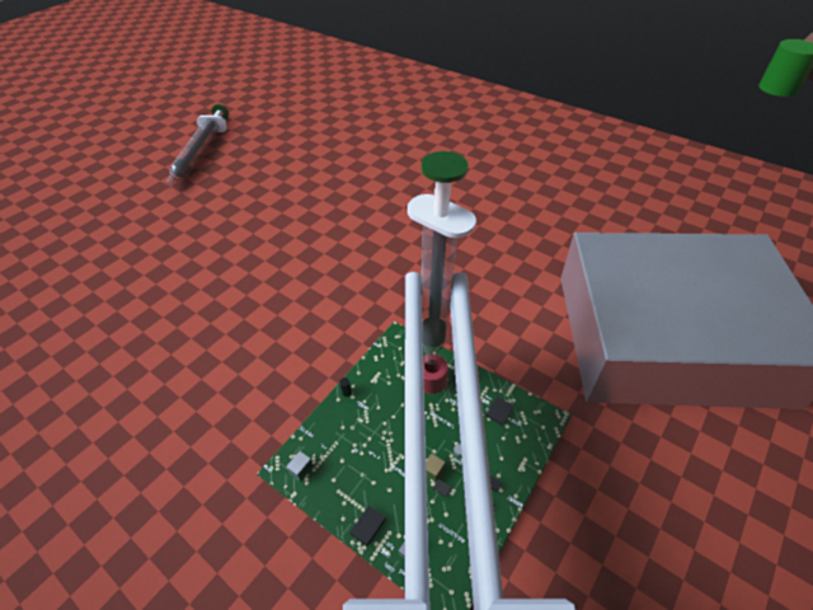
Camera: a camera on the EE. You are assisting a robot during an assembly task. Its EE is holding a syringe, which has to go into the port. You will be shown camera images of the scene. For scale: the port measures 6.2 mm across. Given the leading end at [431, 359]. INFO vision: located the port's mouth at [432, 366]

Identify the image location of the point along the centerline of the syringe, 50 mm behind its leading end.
[438, 261]

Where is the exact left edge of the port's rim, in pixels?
[424, 366]

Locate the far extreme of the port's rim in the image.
[432, 359]

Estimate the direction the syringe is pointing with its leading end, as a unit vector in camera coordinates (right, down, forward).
[0.00, 0.66, 0.75]

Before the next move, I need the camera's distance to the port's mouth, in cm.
18.5 cm

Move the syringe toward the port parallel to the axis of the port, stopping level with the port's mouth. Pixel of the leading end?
[431, 363]

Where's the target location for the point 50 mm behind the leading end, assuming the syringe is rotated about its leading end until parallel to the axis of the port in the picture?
[432, 262]

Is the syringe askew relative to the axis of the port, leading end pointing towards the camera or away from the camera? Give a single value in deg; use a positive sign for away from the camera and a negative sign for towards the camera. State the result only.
0

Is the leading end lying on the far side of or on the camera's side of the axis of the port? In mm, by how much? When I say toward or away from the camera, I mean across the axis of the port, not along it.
far side, 1.4 mm

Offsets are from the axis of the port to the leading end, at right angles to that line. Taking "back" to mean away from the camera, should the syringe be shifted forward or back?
forward

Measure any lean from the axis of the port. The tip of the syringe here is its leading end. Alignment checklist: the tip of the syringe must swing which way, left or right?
right
